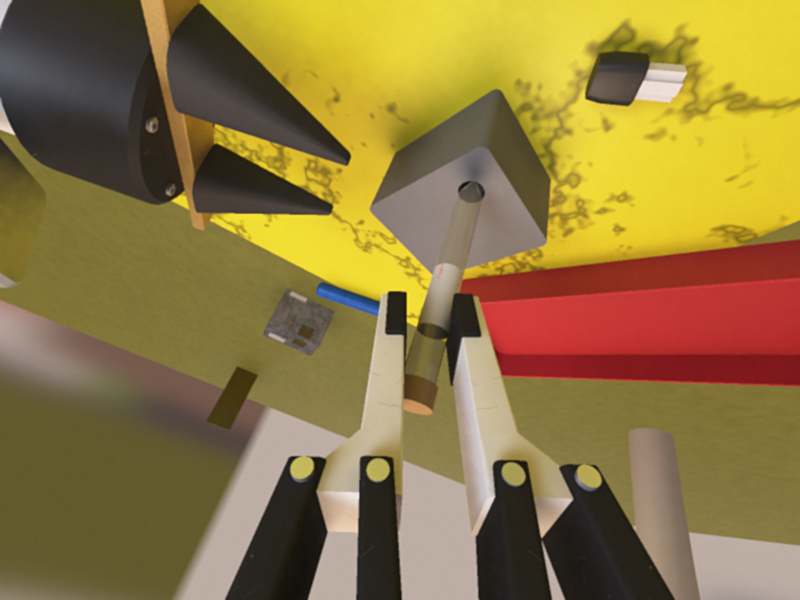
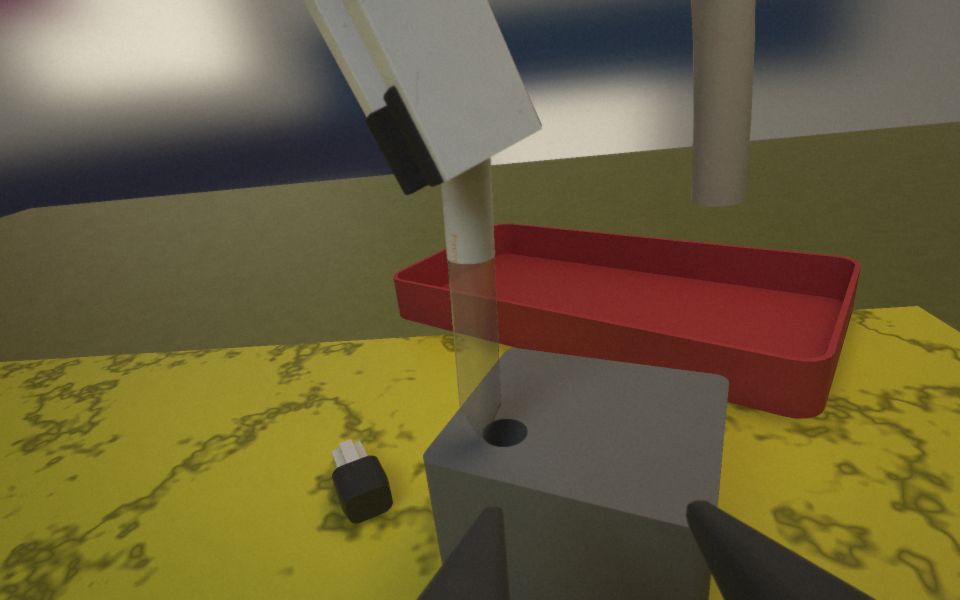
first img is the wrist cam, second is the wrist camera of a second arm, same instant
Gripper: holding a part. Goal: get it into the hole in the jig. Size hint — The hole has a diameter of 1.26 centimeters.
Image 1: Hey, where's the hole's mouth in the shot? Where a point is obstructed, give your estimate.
x=471, y=192
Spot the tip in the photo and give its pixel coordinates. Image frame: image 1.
x=473, y=183
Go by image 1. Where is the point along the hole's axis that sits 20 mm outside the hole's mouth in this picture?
x=463, y=221
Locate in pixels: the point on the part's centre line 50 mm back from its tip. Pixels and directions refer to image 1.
x=449, y=270
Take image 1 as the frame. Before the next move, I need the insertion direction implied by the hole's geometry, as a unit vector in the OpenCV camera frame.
[0.27, -0.80, 0.53]
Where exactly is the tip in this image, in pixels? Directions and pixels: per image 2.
x=482, y=433
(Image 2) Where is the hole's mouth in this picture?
x=505, y=432
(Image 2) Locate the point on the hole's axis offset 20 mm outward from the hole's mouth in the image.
x=498, y=370
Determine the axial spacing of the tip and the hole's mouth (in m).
0.0020 m
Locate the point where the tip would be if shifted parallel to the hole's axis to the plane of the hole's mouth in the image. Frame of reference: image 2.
x=482, y=439
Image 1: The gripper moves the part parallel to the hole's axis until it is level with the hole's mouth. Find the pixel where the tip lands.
x=474, y=180
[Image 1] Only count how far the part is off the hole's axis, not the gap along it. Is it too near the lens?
Yes
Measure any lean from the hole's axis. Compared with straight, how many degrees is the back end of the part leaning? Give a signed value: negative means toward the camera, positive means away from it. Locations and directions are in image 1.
+3°
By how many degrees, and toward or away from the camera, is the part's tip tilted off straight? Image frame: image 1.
3 degrees, toward the camera.
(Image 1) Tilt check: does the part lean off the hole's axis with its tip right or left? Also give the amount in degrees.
right, 1°
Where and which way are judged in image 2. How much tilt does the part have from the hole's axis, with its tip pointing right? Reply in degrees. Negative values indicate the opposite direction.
-3
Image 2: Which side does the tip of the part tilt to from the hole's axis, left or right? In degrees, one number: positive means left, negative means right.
3
